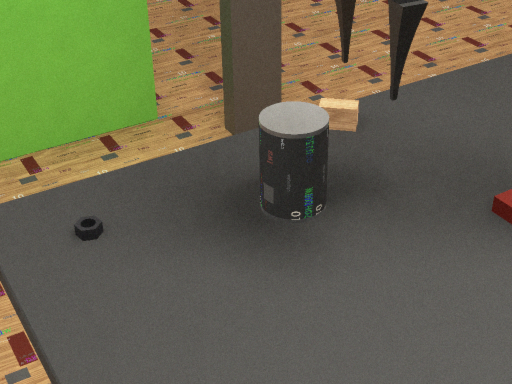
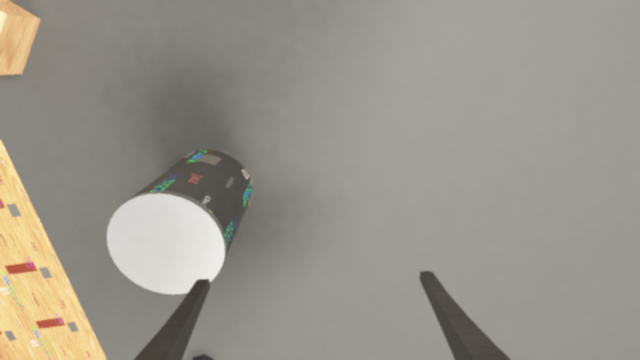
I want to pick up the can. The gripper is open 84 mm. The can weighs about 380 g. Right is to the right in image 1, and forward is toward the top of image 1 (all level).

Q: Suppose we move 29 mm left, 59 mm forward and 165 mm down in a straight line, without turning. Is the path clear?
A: No.
